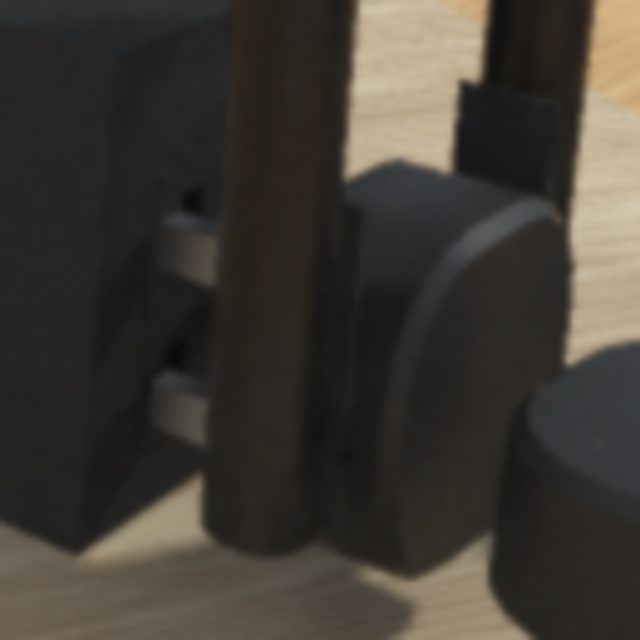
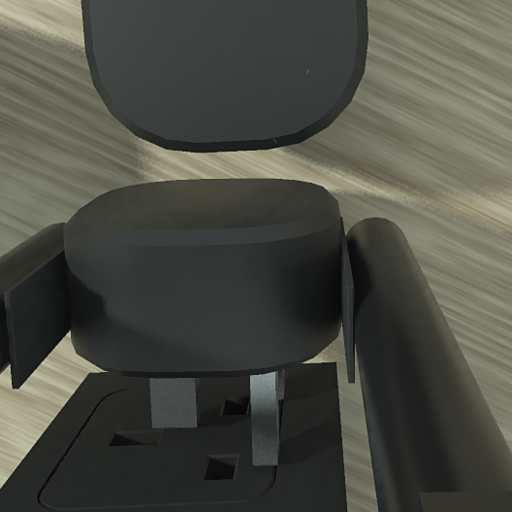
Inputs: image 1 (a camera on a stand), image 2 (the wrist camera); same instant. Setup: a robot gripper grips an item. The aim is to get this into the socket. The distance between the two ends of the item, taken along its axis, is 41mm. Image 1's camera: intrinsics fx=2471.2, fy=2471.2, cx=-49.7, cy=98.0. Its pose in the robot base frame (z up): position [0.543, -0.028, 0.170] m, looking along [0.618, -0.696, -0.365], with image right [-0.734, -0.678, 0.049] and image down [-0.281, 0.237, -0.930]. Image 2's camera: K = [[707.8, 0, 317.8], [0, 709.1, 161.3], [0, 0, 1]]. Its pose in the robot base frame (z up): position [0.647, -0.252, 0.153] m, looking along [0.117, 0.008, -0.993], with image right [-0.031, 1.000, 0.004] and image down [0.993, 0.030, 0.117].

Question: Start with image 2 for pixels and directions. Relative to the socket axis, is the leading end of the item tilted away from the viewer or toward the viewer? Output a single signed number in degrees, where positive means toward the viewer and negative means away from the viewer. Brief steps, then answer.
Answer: Leading end at x=218, y=423
30 mm back along its center line: x=211, y=263
If it were straight, that would be at x=208, y=262
The difference has a component of 1.8 px toward the viewer
At about 1.42 px/mm, that's 1.8 / 1.42 = 1.3 mm
Its tail end leans asin(1.3 / 30) = 2° that way, so its leading end points away from the viewer
Answer: -2

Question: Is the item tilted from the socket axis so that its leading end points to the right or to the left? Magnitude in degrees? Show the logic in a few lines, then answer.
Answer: Leading end at x=218, y=423
30 mm back along its center line: x=211, y=263
If it were straight, that would be at x=208, y=262
The difference has a component of 3.4 px to the right
At about 5.76 px/mm, that's 3.4 / 5.76 = 0.6 mm
Its tail end leans asin(0.6 / 30) = 1° that way, so its leading end points to the left
Answer: 1° left

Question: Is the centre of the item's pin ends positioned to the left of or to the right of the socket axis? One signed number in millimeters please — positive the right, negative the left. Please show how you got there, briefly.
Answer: Leading end at x=218, y=423, socket at x=176, y=435
Gap along the axis ≈ 1.8 mm
Pushed straight in, it lands at x=218, y=433
Its miss has a component of 42.6 px to the right
Scale that way ≈ 5.62 px/mm
Offset = 42.6 / 5.62 = 7.6 mm
Answer: 7.6
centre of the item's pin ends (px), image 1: x=203, y=295
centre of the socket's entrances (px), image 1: x=224, y=270
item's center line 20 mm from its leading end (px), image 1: x=336, y=340
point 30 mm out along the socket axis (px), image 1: x=425, y=342
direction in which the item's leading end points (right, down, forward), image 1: [-0.77, -0.24, 0.60]
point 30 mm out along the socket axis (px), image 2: x=165, y=274
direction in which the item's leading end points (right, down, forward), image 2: [0.02, 0.99, 0.15]
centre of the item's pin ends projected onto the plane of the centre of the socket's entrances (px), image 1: x=192, y=291

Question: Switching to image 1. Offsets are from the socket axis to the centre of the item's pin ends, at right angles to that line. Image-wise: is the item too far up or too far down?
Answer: Too far down

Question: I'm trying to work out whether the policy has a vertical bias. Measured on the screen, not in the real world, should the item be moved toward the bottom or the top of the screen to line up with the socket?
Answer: Top
